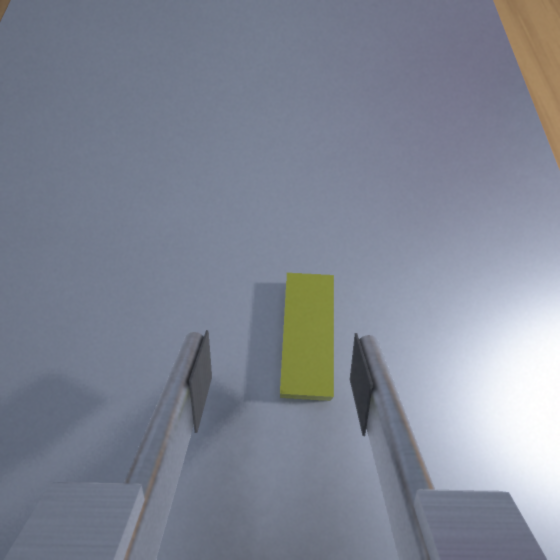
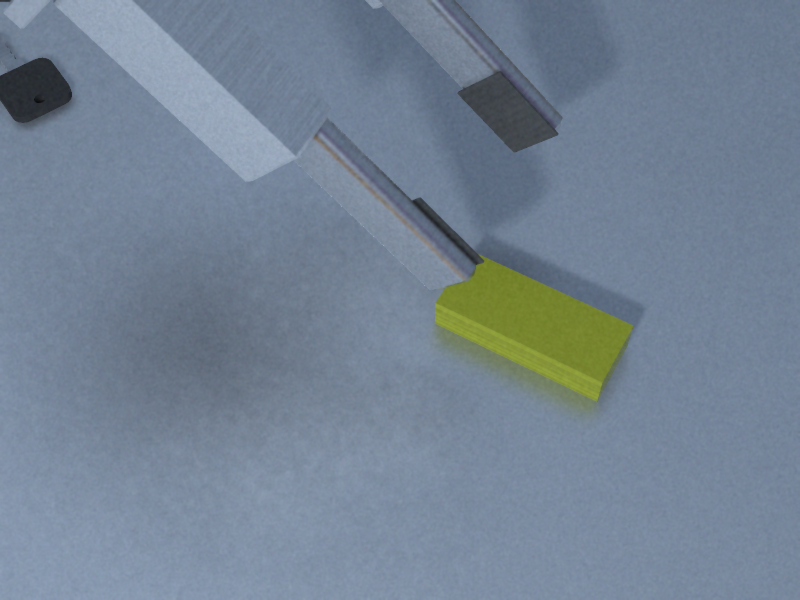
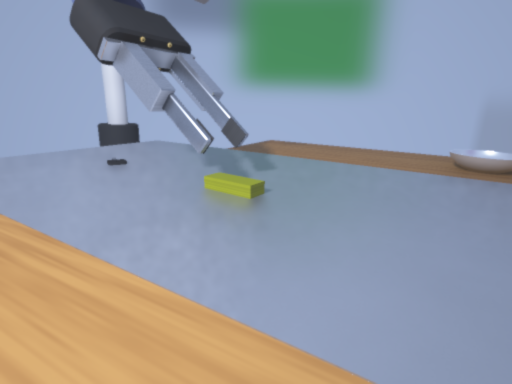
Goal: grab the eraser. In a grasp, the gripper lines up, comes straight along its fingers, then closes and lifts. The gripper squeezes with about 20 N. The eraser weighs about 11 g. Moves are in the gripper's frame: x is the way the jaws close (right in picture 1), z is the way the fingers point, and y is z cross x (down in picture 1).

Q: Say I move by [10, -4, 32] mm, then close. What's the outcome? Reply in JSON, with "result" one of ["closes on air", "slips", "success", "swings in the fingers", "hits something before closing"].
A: {"result": "closes on air"}
